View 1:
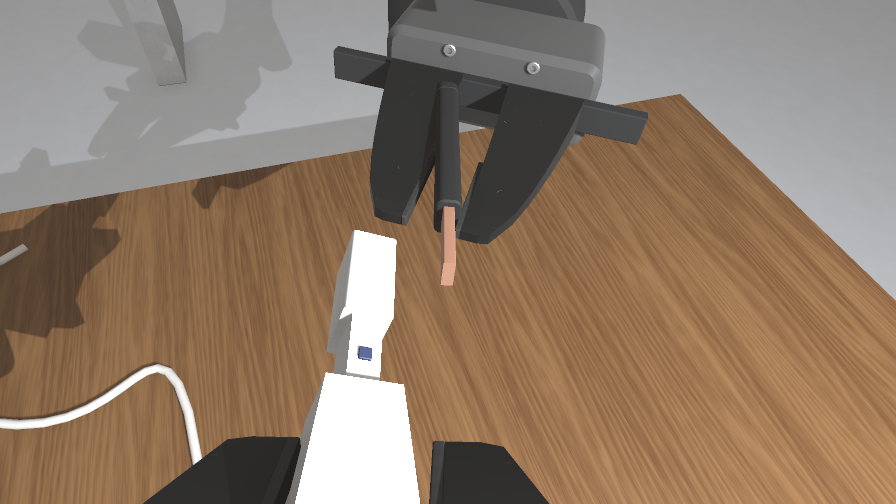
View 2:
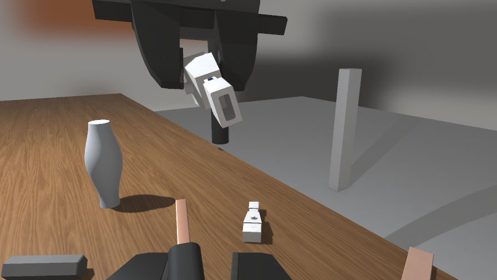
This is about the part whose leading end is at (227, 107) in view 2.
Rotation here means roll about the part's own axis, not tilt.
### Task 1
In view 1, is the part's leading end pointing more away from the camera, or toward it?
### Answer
away
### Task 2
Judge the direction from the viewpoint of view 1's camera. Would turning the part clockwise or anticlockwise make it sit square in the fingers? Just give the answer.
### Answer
anticlockwise
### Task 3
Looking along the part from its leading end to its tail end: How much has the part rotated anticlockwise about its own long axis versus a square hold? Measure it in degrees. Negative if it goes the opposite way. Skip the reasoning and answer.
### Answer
21
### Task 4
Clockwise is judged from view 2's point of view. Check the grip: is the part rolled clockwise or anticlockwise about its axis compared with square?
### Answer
anticlockwise
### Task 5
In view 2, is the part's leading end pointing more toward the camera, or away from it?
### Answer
toward
